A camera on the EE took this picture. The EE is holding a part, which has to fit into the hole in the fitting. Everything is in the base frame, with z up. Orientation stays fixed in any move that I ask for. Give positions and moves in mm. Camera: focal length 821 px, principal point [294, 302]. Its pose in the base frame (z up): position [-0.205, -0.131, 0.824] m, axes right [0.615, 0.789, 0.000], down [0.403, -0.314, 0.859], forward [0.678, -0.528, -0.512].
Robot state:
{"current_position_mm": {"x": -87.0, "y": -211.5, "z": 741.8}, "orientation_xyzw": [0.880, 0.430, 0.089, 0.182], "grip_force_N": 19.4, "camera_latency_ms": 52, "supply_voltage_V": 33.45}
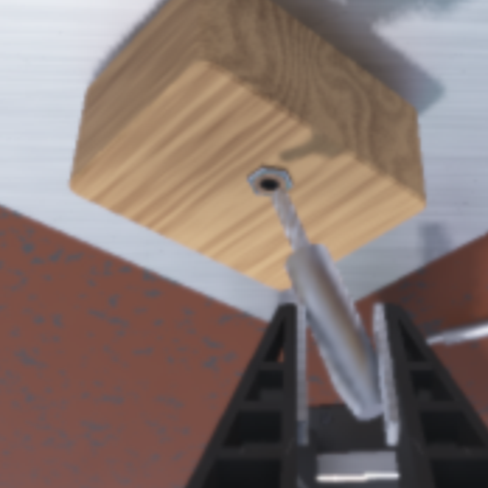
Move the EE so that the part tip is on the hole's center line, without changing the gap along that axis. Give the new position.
{"x": -84.0, "y": -216.4, "z": 741.8}
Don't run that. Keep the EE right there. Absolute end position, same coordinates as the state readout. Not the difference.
{"x": -87.0, "y": -211.5, "z": 741.8}
